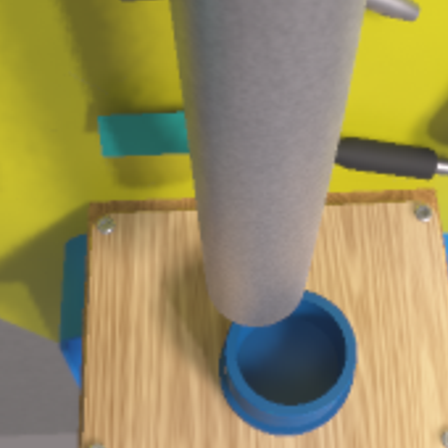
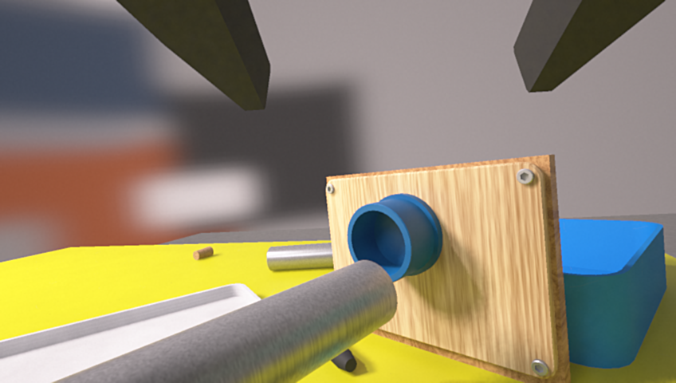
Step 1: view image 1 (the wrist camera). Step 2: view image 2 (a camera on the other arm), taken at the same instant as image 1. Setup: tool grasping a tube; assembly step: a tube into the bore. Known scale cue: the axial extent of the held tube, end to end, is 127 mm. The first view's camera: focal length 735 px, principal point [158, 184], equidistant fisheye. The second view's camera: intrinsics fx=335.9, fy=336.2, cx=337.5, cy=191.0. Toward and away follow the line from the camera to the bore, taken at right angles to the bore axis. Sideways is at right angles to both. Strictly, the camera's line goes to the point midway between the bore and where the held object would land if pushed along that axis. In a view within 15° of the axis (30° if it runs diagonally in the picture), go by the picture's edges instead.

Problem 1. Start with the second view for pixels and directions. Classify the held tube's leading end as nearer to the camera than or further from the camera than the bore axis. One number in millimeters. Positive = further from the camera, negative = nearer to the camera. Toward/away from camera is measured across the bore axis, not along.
-2.9
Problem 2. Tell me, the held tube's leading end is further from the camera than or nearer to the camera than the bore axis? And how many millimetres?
Nearer, 2.9 mm
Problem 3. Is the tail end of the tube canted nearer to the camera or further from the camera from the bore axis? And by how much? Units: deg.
0.0°
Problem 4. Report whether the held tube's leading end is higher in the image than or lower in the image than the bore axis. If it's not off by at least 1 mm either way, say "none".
Lower
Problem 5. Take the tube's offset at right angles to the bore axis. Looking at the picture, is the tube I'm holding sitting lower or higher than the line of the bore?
lower
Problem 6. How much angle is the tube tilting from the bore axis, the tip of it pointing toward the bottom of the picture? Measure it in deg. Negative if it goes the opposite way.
0.0
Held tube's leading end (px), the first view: [255, 279]
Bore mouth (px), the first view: [291, 350]
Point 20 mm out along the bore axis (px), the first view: [297, 330]
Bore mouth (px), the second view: [376, 243]
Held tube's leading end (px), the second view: [370, 292]
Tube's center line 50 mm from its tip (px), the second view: [260, 348]
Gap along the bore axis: 18.7 mm
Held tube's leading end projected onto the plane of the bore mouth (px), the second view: [397, 278]
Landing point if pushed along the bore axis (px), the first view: [254, 302]
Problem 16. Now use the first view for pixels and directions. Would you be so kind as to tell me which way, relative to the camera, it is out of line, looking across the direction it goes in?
Away from the camera
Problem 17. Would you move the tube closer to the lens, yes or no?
Yes
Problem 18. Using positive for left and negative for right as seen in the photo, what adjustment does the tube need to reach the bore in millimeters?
-12.1 mm
